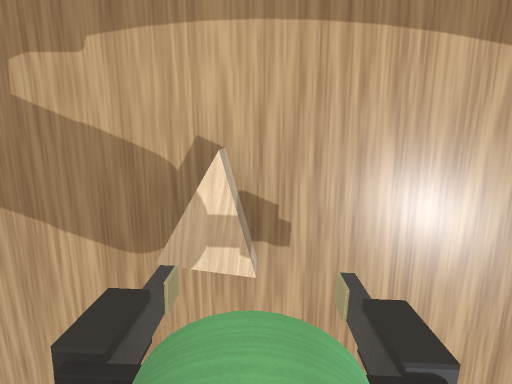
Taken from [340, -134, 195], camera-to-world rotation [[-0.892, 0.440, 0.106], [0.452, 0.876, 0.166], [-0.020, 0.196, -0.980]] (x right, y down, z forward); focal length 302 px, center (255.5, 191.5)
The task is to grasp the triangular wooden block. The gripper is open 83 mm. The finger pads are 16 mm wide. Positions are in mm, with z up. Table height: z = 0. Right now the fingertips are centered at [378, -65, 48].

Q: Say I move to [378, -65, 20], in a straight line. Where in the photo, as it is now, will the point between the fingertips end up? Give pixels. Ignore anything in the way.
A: [257, 261]

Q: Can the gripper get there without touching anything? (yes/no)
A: no

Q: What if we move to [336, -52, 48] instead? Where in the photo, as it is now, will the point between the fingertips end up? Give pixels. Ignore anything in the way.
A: [339, 270]

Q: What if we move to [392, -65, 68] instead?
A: [228, 316]

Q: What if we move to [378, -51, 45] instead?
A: [268, 302]
